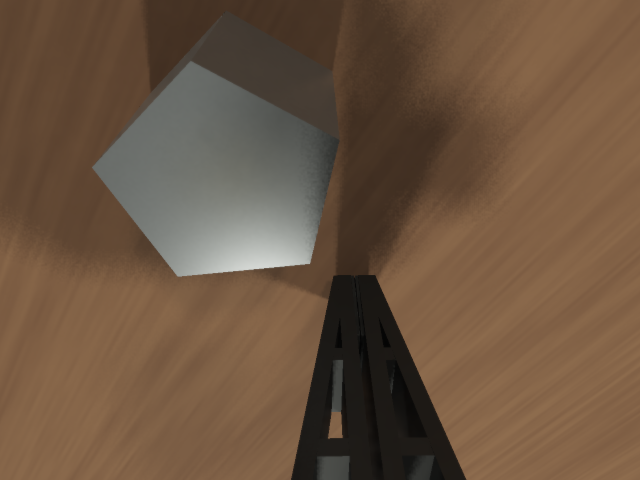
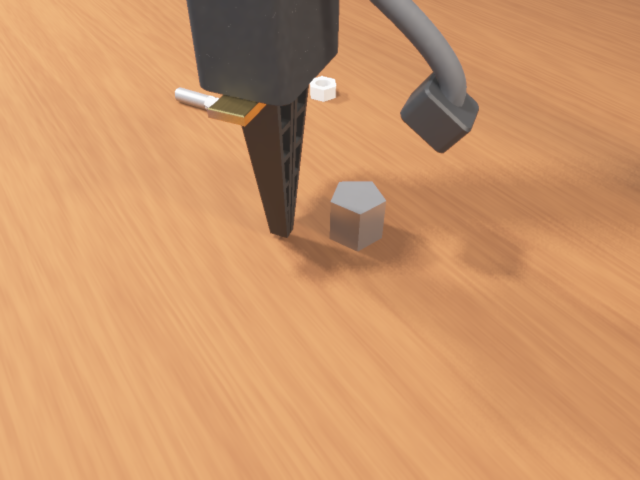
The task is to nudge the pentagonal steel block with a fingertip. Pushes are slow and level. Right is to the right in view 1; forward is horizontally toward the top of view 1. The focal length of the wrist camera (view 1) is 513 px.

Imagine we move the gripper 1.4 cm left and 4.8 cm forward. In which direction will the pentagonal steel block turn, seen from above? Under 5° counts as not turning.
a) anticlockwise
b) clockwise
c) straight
a

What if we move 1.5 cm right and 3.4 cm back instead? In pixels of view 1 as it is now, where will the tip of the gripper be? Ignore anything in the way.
[397, 380]

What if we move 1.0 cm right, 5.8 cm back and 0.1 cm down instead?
[376, 424]

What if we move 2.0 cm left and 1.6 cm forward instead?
[276, 246]

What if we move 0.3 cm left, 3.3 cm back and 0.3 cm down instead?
[339, 370]

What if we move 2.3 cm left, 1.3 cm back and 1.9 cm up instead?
[265, 382]
